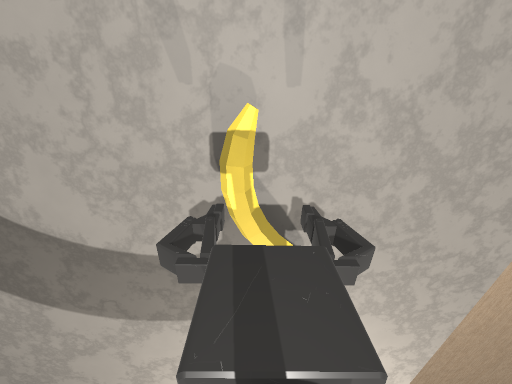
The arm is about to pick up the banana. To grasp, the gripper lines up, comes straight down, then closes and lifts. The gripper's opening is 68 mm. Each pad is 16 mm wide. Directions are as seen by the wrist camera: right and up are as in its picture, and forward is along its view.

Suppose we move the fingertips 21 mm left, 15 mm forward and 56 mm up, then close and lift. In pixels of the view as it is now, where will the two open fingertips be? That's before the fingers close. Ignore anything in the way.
(204, 153) and (275, 154)

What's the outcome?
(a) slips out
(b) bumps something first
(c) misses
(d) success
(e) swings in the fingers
d

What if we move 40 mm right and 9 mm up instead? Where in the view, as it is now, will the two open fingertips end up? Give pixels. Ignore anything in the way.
(269, 202) and (346, 203)

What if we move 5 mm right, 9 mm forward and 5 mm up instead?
(231, 206) and (304, 207)

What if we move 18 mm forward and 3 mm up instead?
(227, 208) and (297, 209)

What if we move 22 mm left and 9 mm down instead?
(199, 223) and (276, 224)
